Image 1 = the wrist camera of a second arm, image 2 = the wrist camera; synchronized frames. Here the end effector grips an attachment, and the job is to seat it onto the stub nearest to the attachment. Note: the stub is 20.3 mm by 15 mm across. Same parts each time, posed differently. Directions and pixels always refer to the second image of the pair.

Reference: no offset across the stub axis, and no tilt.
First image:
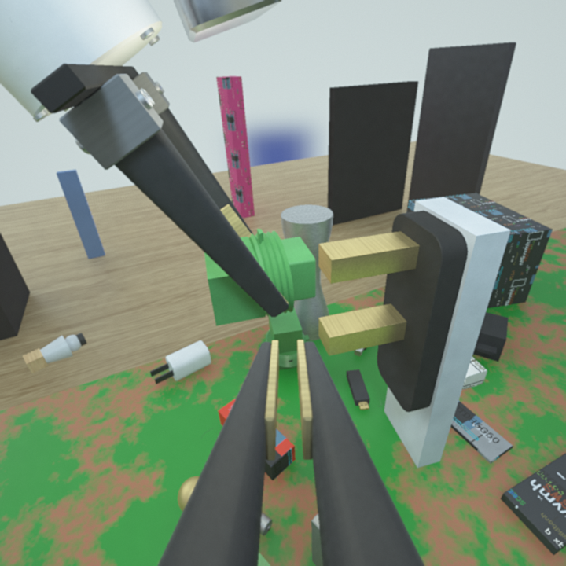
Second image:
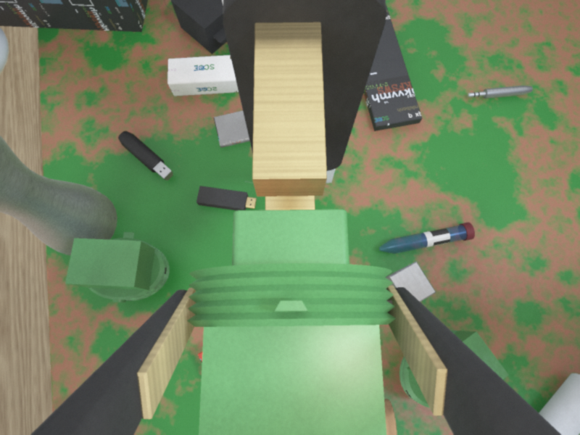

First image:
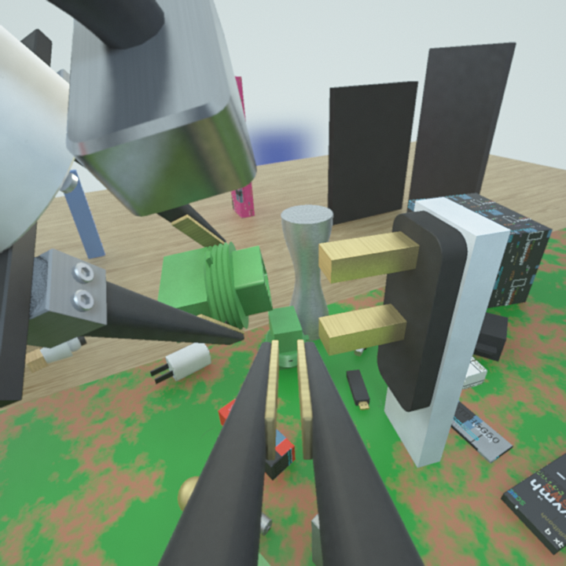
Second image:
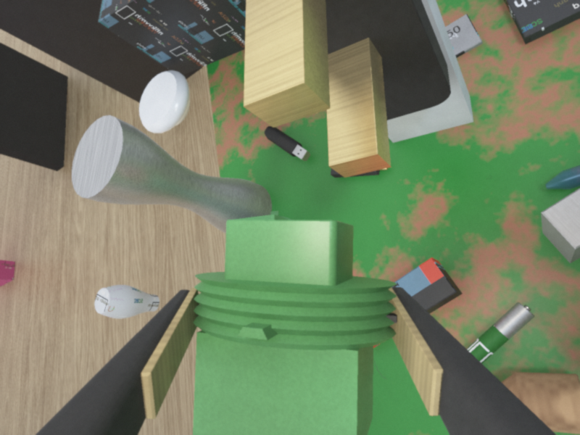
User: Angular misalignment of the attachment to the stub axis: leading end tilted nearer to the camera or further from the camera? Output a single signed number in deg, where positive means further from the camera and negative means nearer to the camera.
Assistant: -12
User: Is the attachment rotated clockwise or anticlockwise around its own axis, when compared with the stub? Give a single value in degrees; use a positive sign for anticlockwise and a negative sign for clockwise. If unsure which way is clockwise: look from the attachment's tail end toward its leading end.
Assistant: -14
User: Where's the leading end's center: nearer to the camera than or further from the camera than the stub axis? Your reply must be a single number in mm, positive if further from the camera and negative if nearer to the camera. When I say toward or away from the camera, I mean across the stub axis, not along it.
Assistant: +3
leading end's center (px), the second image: (293,222)
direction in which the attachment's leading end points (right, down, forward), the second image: [0.03, -1.00, 0.06]
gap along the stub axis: 33 mm

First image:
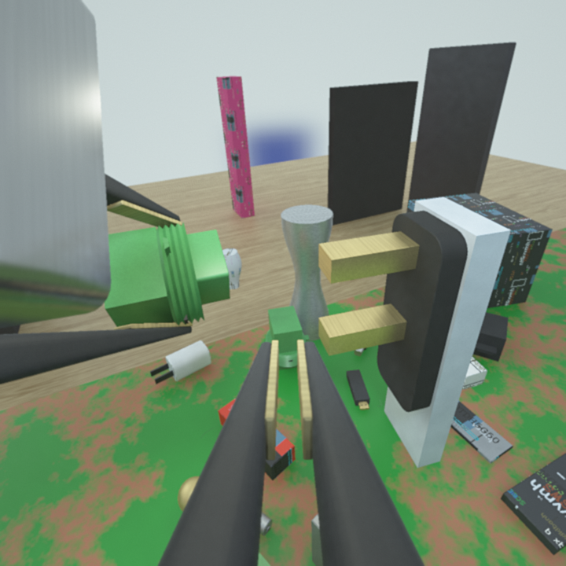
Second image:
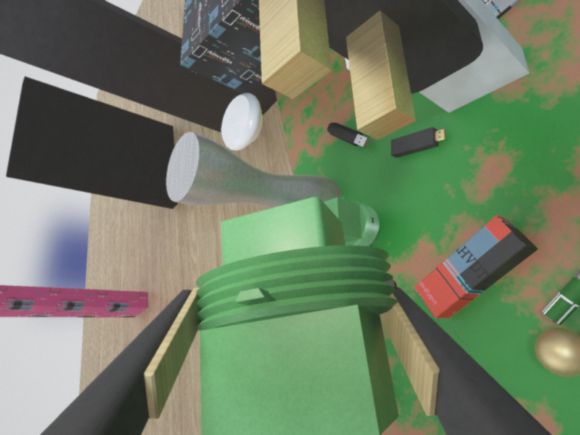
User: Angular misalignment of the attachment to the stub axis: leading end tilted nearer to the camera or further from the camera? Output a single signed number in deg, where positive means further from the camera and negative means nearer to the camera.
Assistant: +4
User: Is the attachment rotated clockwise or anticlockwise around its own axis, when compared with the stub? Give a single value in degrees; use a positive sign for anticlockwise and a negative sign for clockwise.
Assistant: -27
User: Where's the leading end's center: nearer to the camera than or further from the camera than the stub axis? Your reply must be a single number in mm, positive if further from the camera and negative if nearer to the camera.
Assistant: -6
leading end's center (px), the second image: (283,222)
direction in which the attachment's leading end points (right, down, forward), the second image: [-0.10, -0.92, 0.37]
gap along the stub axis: 55 mm
